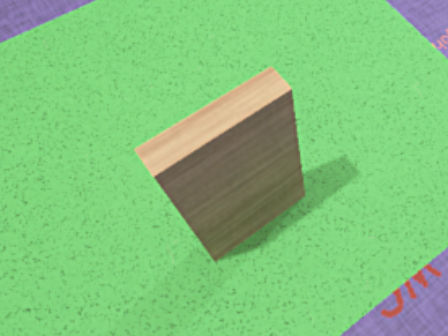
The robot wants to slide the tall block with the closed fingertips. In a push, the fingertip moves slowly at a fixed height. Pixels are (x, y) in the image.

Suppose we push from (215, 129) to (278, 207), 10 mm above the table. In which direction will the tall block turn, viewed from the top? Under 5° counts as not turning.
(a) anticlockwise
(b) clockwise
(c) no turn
b
